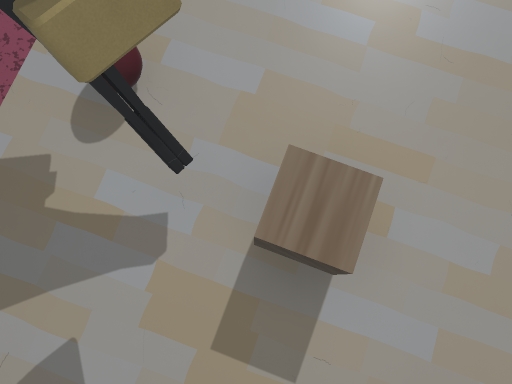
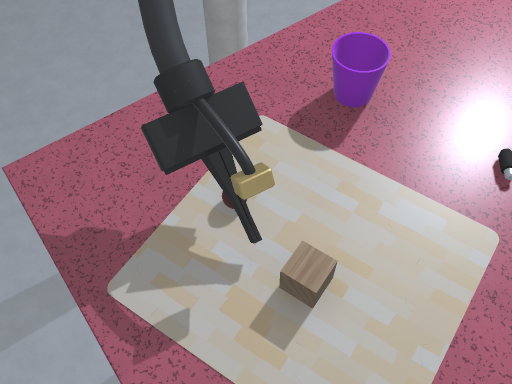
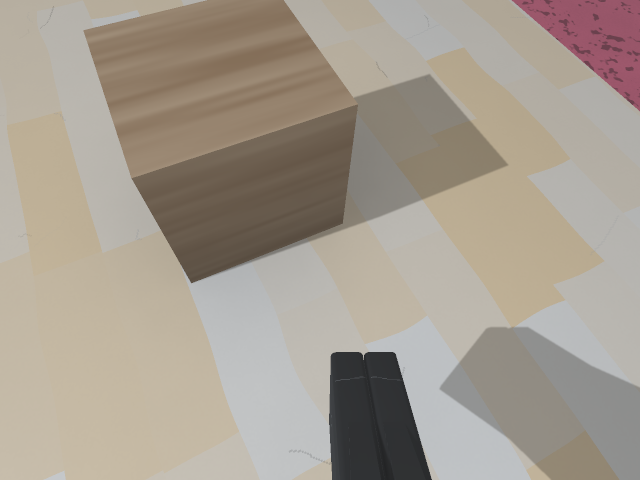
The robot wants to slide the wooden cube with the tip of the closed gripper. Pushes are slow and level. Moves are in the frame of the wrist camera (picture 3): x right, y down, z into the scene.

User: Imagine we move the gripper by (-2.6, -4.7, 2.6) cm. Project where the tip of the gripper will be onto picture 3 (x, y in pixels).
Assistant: (247, 163)

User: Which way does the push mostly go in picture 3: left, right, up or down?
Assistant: up

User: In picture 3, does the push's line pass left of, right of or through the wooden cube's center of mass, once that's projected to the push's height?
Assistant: Through it

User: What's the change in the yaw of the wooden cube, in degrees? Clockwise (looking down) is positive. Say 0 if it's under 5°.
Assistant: 0
